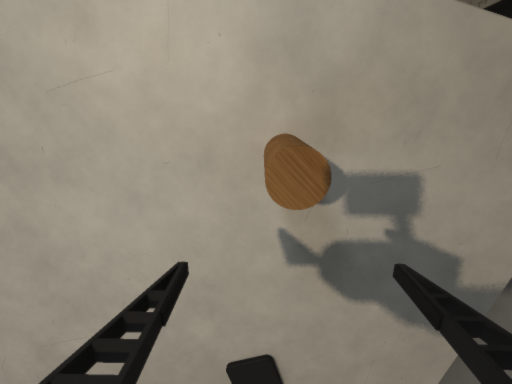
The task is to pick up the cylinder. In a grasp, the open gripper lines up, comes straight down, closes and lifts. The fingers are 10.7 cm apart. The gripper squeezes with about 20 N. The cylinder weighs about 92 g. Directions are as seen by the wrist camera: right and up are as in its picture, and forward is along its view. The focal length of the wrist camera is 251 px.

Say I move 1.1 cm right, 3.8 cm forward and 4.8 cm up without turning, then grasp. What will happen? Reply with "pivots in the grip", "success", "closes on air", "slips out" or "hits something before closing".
success
